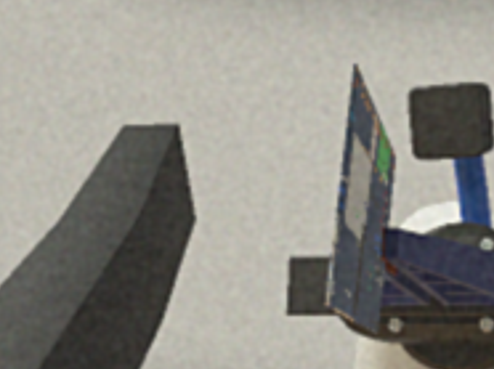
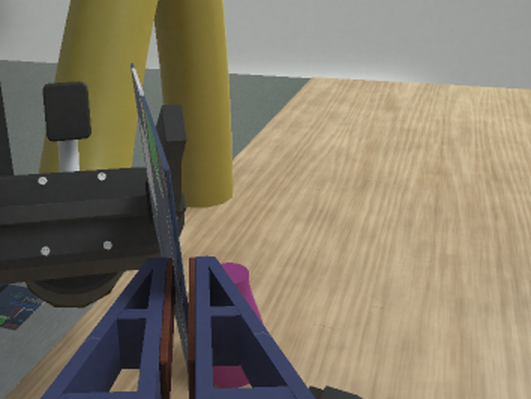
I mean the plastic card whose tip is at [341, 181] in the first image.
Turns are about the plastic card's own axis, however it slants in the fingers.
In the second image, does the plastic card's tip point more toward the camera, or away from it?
Away
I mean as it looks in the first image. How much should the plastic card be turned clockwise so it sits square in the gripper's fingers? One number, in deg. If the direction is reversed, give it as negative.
-5
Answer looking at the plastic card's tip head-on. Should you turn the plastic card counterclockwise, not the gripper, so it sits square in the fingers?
Yes
